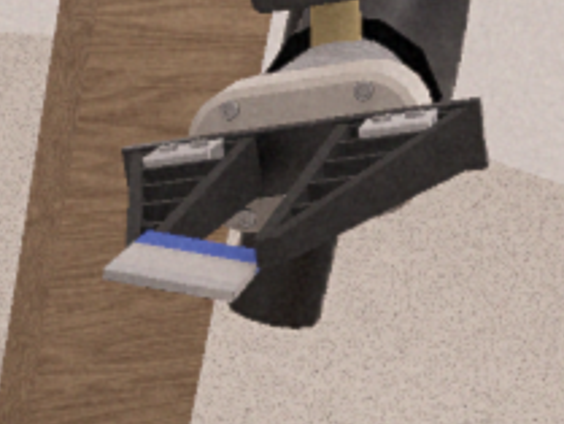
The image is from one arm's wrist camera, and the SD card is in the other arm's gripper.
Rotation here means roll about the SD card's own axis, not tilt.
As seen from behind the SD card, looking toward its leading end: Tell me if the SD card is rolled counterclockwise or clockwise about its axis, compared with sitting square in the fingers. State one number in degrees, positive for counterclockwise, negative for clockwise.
17
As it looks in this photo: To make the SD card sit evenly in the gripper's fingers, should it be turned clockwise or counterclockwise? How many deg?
Counterclockwise, 17 degrees
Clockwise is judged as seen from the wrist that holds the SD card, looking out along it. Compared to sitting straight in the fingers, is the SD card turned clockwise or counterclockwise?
Counterclockwise
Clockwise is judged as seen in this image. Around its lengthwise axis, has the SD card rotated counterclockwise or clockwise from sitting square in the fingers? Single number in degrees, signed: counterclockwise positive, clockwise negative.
-17
